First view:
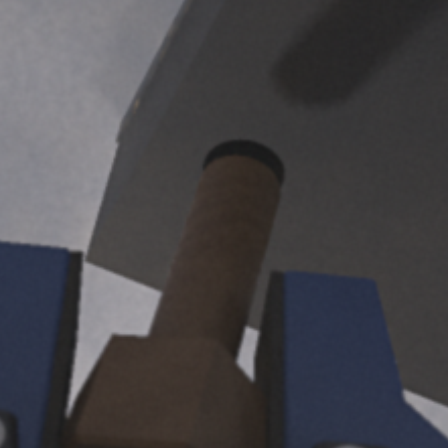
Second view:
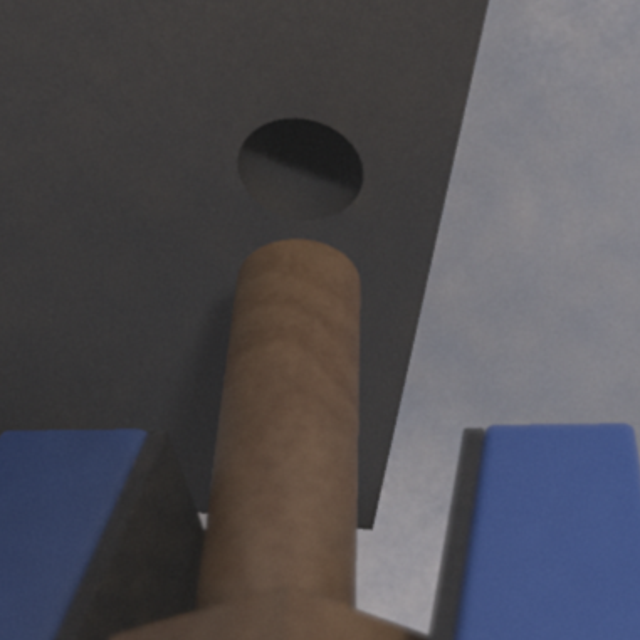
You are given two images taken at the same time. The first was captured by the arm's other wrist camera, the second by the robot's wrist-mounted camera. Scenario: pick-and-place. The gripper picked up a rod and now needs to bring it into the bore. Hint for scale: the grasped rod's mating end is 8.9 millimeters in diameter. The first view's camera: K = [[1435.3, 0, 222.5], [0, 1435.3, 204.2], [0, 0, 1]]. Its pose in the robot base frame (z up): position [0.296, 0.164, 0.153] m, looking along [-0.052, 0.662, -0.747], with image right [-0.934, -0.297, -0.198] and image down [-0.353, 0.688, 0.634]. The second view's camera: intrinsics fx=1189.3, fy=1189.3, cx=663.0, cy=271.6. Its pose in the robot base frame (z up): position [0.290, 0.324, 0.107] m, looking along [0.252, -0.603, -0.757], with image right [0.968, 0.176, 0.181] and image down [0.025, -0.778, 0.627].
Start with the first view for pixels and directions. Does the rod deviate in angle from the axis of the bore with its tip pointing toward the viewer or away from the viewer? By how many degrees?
Away, 4°
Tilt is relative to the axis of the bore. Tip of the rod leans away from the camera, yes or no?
Yes
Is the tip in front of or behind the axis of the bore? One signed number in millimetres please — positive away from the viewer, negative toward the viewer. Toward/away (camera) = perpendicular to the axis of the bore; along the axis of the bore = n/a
-4.7
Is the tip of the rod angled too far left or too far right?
Too far right
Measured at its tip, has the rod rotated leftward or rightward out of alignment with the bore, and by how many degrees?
Rightward, 4°
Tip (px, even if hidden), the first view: (241, 186)
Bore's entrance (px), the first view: (244, 171)
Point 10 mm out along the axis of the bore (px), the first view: (233, 230)
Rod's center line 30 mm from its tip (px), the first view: (183, 378)
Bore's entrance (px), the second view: (301, 170)
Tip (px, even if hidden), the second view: (299, 280)
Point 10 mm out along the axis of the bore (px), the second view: (283, 247)
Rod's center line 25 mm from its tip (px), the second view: (280, 558)
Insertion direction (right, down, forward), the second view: [-0.11, -0.62, 0.78]
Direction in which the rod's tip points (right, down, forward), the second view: [-0.18, -0.66, 0.73]
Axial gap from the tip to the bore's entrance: 7.9 mm
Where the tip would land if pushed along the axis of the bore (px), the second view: (312, 219)
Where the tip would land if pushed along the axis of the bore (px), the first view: (249, 140)
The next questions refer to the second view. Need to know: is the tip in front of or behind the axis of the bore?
Behind
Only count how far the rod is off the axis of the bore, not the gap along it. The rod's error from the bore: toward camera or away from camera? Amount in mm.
Away from camera, 4.4 mm.
